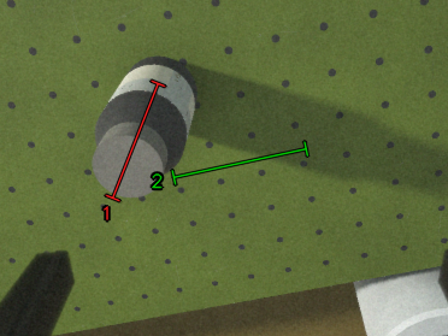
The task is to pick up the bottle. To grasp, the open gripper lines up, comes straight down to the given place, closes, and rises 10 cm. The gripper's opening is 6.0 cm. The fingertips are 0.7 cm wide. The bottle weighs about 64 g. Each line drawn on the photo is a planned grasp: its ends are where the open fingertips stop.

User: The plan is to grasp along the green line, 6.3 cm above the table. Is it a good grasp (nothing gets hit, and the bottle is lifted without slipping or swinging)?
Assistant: No
